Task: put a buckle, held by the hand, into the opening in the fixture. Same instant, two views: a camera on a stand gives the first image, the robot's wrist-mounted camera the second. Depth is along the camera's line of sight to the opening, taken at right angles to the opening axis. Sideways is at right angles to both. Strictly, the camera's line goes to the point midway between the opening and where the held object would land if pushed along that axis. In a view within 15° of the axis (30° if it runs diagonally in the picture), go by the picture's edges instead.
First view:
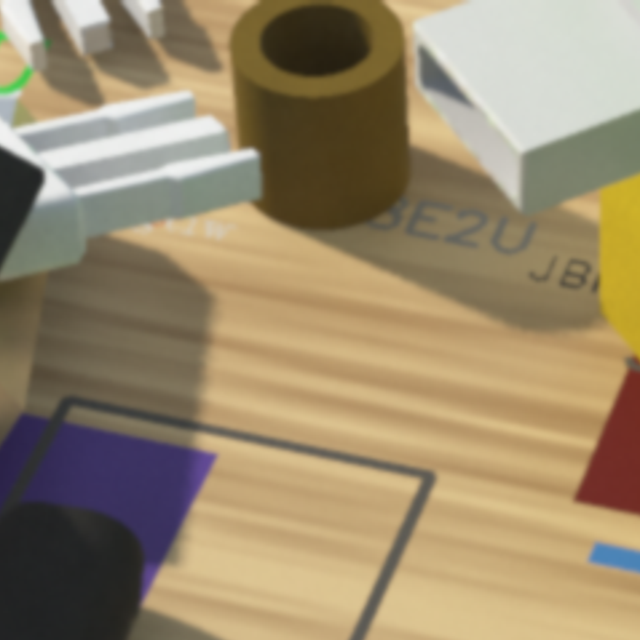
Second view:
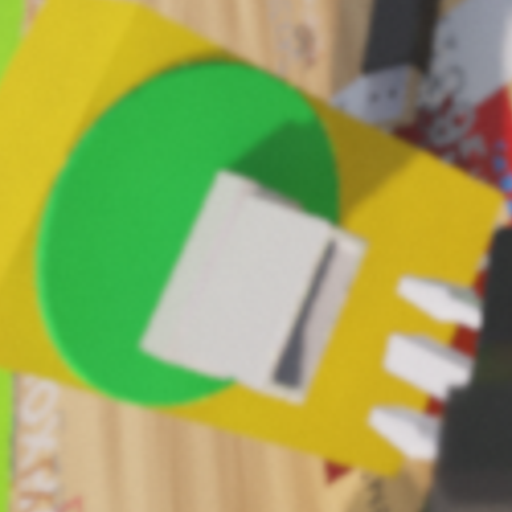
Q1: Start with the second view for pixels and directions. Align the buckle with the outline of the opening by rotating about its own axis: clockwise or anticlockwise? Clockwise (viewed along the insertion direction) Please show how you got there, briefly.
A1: Across its tip, its midline runs from [386, 423] to [418, 277]
Matched to the opening, that would run from [372, 421] to [431, 281]
So it's rolled about 14° anticlockwise
=> Clockwise

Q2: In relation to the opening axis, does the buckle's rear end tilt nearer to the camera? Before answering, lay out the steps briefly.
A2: If it were straight, the buckle would be seen about 45° from end-on
It's seen about 38° from end-on
Its rear end leans 45 - 38 = 7° nearer to the camera, so its tip points further from the camera
=> Yes

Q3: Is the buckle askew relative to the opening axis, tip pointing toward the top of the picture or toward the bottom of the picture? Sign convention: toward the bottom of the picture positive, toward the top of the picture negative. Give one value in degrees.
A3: -2

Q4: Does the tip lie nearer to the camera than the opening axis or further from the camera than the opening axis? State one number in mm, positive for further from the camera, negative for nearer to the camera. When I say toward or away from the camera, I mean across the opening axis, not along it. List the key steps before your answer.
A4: The second view: tip at [402, 350], opening at [315, 313]
The first view: tip at [223, 144], opening at [466, 119]
Let g be the gap along the axis, d the offset away from the second view's camera, and s the offset downward in the second view
s ≈ 0.0 mm
In the second view it looks 11.9 mm out along the axis: 0.66 g + 0.75 d = 11.9
In the first view it looks 24.0 mm out along the axis: 0.94 g + 0.25 d + 0.25 s = 24.0
Solving: g = 27.8 mm, d = -8.6 mm
=> -8.6
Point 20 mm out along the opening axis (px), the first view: [297, 181]
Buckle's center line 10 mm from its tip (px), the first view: [132, 164]
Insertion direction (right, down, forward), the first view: [0.88, -0.37, 0.30]
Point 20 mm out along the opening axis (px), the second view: [405, 351]
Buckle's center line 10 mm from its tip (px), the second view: [447, 373]
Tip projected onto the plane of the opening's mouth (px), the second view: [273, 295]
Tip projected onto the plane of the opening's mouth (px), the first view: [465, 56]

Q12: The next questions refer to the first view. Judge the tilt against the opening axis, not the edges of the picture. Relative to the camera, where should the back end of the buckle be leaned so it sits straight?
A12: Away from the camera

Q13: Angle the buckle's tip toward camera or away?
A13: toward
